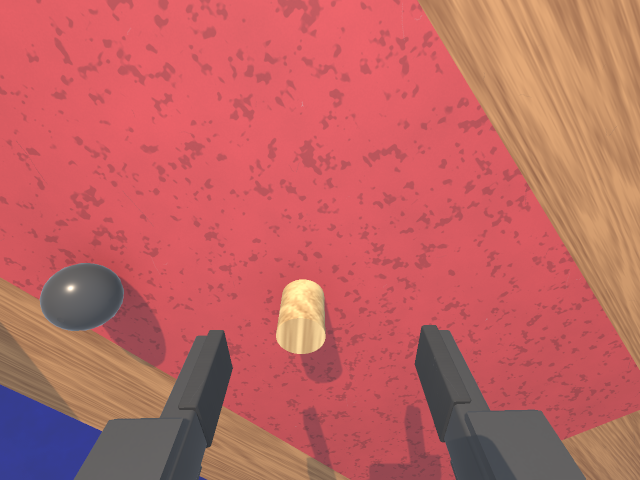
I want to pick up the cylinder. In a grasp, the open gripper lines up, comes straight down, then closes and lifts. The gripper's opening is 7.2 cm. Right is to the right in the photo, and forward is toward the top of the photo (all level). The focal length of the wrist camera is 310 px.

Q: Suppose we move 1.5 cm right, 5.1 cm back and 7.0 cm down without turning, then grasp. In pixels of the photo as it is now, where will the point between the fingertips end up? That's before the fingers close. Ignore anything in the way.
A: (344, 318)

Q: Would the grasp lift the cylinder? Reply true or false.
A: false

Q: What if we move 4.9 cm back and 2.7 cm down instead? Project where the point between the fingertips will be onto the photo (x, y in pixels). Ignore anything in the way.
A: (321, 372)

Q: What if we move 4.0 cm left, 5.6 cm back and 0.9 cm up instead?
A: (233, 452)

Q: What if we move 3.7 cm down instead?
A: (321, 288)

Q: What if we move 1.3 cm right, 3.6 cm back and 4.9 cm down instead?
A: (343, 324)

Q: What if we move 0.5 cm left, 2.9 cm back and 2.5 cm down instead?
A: (312, 350)

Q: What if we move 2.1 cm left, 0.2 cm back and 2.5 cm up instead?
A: (257, 414)

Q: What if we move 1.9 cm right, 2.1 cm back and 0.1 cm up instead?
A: (369, 385)

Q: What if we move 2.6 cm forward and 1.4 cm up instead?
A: (324, 322)
